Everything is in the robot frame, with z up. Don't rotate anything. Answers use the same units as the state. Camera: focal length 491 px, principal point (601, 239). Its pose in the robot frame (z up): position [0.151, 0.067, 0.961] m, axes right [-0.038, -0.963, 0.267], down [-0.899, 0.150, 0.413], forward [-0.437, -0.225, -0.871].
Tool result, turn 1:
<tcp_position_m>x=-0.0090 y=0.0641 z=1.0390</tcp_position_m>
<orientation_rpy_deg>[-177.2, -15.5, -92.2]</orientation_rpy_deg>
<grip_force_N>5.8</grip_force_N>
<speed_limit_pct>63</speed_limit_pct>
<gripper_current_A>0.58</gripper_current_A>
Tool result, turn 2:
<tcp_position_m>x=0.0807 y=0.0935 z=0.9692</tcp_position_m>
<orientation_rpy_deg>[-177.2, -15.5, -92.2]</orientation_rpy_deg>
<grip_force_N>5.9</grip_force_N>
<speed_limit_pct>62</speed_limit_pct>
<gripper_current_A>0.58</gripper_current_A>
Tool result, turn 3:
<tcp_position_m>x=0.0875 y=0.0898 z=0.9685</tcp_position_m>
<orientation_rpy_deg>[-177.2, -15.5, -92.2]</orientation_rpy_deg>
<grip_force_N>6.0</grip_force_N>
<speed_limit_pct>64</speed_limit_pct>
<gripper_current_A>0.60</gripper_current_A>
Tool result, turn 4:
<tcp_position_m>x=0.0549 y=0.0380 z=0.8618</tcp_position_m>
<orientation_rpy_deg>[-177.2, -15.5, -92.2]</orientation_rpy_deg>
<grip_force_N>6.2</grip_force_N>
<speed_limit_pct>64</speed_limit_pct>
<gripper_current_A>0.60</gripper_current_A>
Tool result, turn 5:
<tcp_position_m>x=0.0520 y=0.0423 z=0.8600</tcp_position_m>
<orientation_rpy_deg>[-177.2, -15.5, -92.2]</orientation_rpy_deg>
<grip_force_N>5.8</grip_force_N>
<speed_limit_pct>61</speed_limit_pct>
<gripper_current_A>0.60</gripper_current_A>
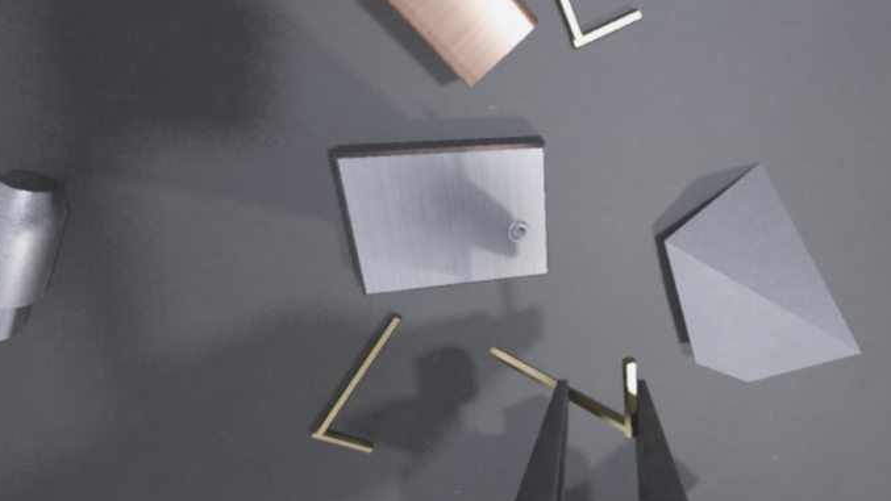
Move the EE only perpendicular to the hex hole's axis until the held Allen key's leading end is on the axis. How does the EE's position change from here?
x=0.0354 y=-0.0138 z=0.0000

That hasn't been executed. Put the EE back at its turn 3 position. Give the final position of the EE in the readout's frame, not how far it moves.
x=0.0875 y=0.0898 z=0.9685

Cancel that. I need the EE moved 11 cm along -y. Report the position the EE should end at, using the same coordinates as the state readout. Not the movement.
x=0.0520 y=-0.0677 z=0.8600
